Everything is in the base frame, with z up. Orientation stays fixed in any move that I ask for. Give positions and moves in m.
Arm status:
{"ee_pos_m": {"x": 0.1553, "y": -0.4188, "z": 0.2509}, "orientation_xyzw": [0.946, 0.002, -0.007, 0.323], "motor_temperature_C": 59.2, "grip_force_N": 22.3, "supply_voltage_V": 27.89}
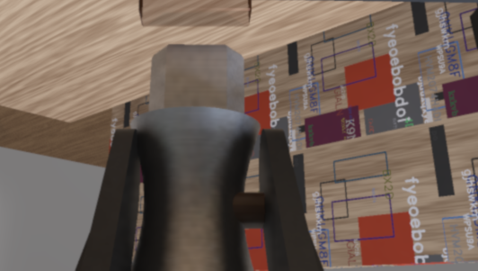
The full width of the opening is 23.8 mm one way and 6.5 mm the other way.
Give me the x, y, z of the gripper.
{"x": 0.1553, "y": -0.4188, "z": 0.2509}
